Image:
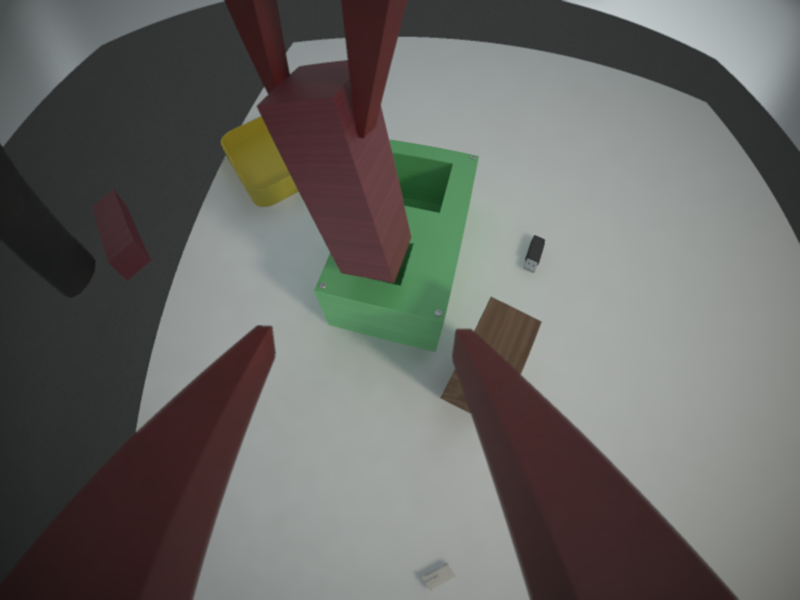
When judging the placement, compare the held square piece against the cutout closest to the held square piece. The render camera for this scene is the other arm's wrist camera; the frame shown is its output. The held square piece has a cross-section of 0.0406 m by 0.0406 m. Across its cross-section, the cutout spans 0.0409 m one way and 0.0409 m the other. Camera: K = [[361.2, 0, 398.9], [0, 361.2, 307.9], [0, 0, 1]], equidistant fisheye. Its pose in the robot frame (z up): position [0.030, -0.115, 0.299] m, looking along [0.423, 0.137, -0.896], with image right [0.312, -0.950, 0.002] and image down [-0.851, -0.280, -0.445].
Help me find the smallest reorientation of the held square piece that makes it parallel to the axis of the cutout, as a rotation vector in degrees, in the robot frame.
[10, 0, 0]
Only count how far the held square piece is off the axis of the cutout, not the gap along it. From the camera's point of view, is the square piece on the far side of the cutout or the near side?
The near side
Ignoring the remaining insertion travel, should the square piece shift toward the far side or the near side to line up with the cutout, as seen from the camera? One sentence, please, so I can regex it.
It should shift toward the far side.
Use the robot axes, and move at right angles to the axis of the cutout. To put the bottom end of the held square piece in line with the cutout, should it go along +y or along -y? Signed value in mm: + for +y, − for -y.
+1.1
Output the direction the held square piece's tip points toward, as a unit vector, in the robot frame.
[0.01, -0.18, -0.98]
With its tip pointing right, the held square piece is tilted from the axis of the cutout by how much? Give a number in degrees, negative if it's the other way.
+9
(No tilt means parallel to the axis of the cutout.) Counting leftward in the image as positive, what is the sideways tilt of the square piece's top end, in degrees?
9°
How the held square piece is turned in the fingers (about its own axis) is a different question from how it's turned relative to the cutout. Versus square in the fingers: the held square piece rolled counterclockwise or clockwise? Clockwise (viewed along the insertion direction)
Counterclockwise
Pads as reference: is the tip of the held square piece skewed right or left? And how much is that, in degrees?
Right, 10°
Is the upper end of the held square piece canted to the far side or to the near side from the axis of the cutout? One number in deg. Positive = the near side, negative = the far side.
-4
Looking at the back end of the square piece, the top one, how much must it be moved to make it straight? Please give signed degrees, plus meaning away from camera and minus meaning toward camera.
-4°
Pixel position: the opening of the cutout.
[382, 257]
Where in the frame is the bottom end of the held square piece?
[376, 255]
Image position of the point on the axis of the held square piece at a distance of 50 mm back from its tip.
[359, 206]
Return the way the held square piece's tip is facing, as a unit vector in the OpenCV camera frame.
[0.17, 0.48, 0.86]
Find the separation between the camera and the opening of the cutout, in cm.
28.5 cm
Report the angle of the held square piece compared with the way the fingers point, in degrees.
10°
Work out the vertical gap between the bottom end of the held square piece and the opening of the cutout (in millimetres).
21.2 mm
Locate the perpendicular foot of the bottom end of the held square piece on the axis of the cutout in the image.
[380, 241]
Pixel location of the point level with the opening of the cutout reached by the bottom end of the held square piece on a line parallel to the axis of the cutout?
[378, 270]
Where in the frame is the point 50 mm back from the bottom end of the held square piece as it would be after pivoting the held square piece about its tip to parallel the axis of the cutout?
[372, 208]
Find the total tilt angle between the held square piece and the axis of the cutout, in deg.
10°
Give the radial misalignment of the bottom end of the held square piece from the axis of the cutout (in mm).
12.3 mm
